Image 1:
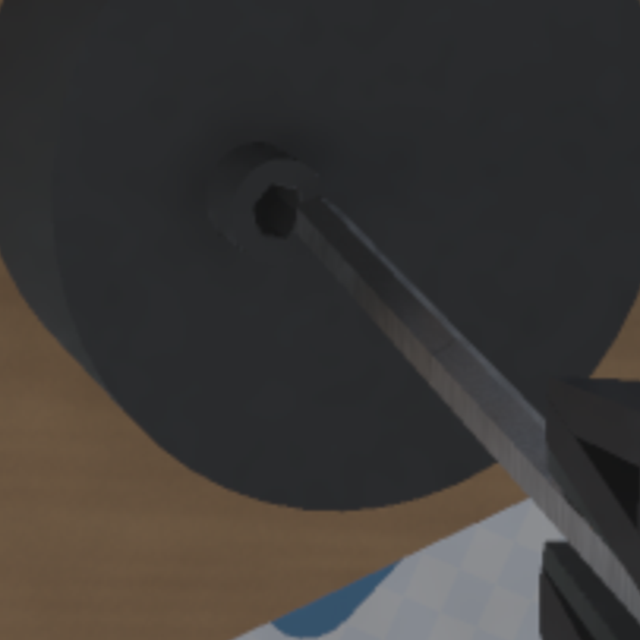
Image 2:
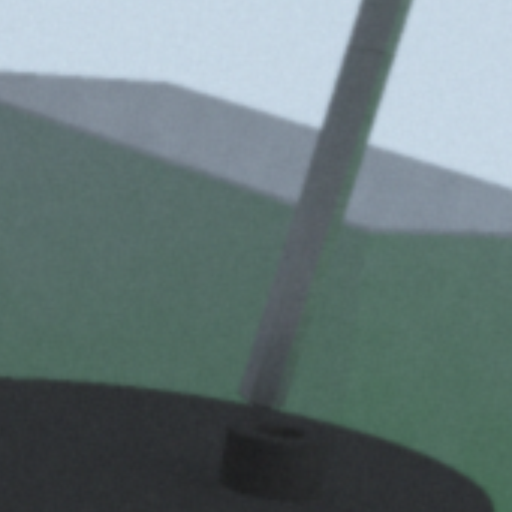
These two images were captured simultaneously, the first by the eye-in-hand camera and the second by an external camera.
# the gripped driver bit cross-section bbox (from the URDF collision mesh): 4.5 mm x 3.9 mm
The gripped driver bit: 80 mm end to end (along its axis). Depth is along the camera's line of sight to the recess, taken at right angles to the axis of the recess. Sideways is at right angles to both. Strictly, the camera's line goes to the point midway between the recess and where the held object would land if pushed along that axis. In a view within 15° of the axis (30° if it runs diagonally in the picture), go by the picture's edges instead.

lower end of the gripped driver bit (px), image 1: (315, 218)
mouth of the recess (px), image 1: (279, 211)
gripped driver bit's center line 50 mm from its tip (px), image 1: (537, 457)
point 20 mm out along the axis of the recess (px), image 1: (389, 286)
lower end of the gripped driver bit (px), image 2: (260, 401)
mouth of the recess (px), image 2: (279, 431)
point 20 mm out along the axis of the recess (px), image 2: (309, 220)
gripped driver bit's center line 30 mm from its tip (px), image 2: (355, 99)
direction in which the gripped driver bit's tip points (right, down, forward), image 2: [-0.29, 0.93, 0.23]
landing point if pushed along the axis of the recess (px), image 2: (257, 425)
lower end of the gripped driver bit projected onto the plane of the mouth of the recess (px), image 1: (303, 210)

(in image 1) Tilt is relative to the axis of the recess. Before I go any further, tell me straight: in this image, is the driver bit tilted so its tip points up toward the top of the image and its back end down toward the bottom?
Yes

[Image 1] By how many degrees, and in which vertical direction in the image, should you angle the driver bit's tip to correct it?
6° down

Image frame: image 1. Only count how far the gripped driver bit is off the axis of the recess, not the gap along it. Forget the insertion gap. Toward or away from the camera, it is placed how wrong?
Too far away from the camera

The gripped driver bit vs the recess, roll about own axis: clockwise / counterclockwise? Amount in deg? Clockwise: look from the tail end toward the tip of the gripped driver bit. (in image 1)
clockwise, 20 degrees

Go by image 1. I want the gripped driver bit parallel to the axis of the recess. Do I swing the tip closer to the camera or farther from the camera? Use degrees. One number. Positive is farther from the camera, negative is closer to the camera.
-9

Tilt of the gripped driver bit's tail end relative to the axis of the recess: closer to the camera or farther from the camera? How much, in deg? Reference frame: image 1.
closer, 9 degrees

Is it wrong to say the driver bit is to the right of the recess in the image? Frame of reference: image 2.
Yes

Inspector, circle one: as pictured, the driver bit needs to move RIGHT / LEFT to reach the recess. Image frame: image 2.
Right
